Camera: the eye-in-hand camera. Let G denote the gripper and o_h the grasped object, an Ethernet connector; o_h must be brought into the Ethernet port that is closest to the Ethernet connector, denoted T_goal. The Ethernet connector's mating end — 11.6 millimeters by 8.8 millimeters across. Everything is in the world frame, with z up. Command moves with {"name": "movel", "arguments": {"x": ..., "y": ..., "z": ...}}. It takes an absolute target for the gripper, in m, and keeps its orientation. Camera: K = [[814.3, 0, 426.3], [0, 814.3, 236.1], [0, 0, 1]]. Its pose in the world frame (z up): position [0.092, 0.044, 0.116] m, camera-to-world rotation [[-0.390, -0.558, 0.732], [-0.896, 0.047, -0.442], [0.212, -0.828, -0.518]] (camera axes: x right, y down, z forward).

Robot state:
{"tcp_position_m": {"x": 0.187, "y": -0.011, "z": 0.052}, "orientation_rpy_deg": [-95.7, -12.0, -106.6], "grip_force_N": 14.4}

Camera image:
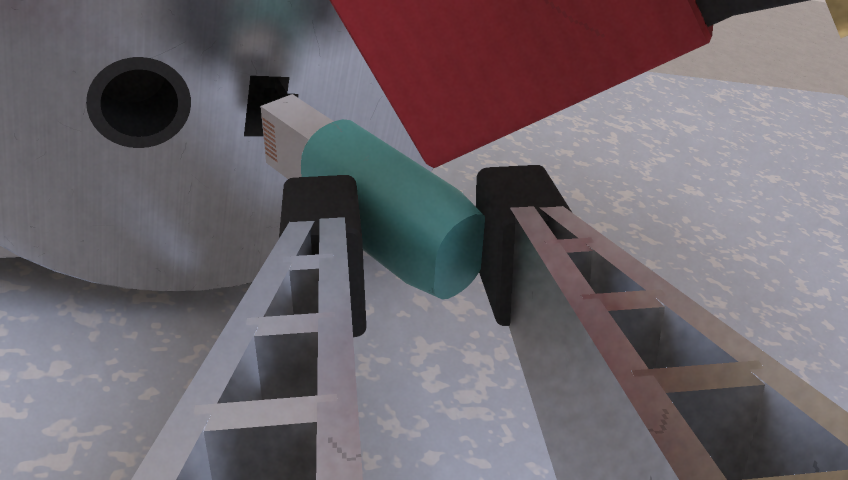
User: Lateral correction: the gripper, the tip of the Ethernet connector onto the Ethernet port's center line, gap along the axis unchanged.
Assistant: {"name": "movel", "arguments": {"x": 0.187, "y": -0.011, "z": 0.051}}

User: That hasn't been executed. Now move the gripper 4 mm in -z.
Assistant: {"name": "movel", "arguments": {"x": 0.187, "y": -0.011, "z": 0.048}}
